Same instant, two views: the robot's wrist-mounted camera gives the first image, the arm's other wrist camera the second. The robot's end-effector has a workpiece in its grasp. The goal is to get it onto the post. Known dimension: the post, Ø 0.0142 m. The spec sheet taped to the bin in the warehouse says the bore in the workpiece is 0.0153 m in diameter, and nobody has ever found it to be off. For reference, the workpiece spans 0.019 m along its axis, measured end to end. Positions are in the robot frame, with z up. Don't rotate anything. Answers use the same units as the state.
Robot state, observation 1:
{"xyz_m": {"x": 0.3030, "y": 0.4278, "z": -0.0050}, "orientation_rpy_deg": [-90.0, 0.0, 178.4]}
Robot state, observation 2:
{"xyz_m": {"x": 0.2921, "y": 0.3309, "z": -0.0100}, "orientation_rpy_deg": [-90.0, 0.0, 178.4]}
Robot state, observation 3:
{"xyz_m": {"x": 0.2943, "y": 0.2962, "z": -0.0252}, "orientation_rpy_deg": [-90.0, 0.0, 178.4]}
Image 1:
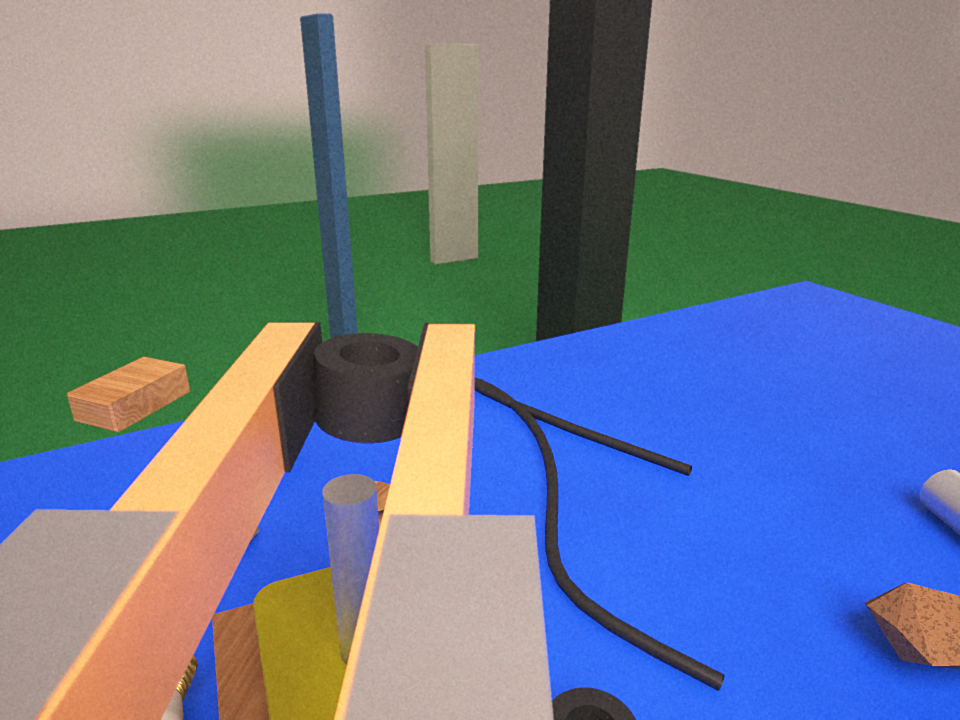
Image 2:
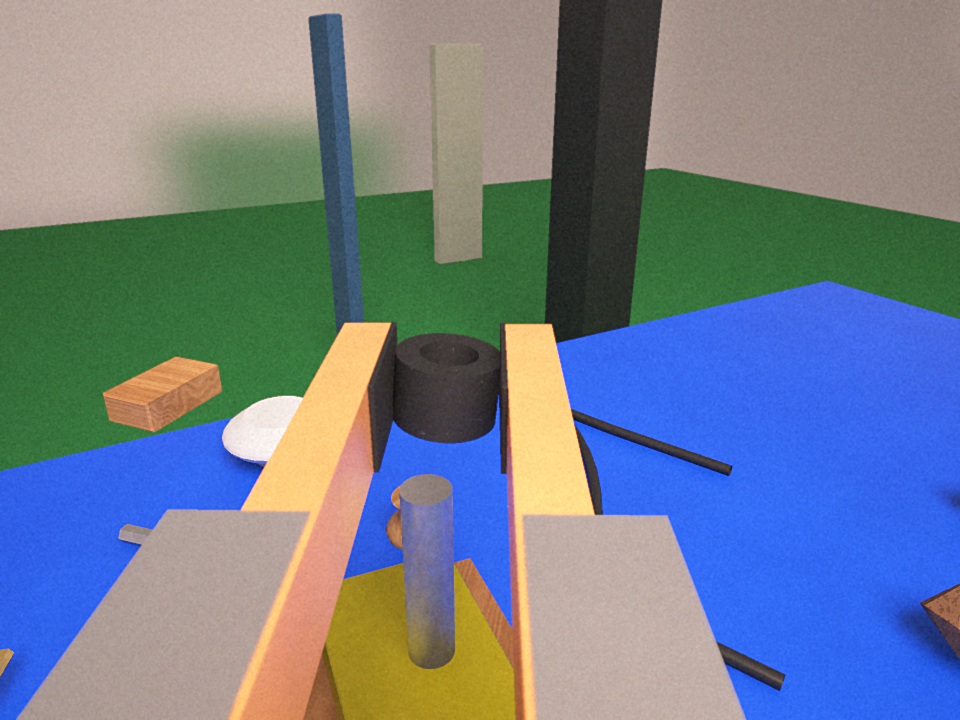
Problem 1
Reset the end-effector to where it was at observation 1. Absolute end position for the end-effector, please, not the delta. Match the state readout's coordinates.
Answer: {"x": 0.3030, "y": 0.4278, "z": -0.0050}

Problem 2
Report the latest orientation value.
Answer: [-90.0, 0.0, 178.4]
